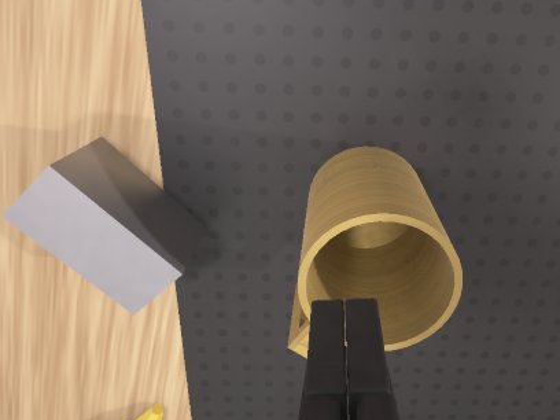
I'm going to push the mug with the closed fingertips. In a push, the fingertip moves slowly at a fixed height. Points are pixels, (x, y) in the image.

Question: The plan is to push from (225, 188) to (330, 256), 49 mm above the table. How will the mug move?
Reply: It slides, and turns counterclockwise by about 20° (seen from above).
